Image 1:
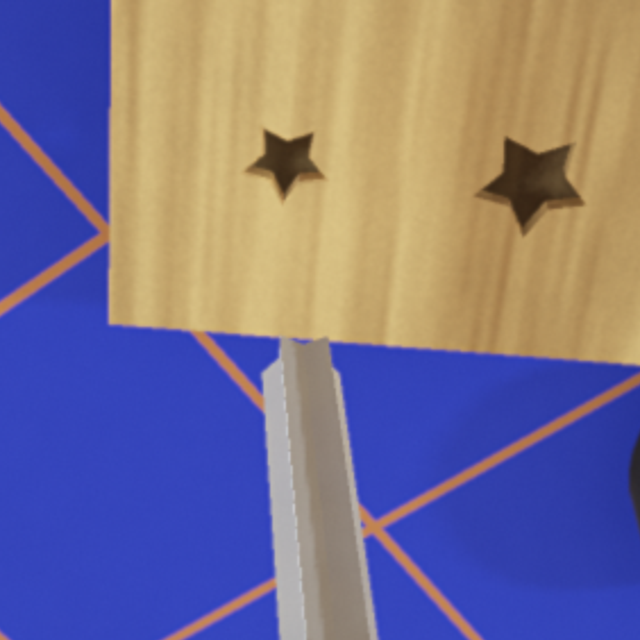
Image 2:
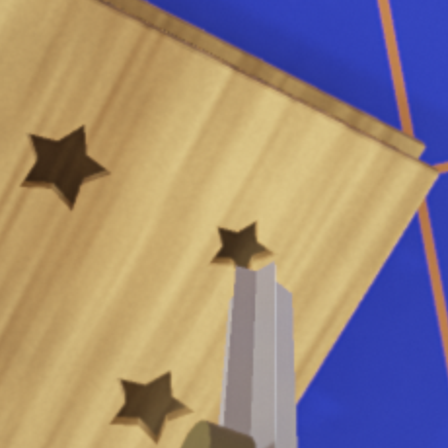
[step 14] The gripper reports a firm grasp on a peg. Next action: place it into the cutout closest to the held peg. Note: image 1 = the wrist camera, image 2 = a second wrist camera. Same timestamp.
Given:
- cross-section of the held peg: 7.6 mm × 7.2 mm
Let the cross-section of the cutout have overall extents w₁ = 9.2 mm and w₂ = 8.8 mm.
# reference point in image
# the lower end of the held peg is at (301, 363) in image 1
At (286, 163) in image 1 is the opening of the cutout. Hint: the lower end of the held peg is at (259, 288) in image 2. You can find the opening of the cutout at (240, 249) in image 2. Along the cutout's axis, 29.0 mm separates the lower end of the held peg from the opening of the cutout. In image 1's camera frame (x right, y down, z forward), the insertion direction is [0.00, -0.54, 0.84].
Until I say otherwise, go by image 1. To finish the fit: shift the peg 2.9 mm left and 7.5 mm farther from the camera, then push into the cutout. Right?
No. That move goes the wrong way. Swing the peg's tail end 5° left, pivoting on its tip. Shift the peg 2.9 mm left and 7.5 mm closer to the camera. Then push it straight in.

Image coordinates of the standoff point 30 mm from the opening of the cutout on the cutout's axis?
(275, 300)

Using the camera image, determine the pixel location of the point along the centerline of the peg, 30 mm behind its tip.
(323, 566)

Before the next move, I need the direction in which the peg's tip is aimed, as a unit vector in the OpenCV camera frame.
[-0.08, -0.55, 0.83]

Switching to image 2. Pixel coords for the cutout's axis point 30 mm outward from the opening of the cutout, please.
(252, 352)

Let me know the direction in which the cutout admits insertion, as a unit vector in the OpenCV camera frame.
[-0.06, -0.36, 0.93]

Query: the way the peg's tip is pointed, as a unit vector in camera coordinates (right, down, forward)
[0.02, -0.32, 0.95]

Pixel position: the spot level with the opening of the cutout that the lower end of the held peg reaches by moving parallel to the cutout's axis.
(246, 197)

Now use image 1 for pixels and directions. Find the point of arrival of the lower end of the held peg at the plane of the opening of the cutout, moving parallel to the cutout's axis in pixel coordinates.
(308, 225)
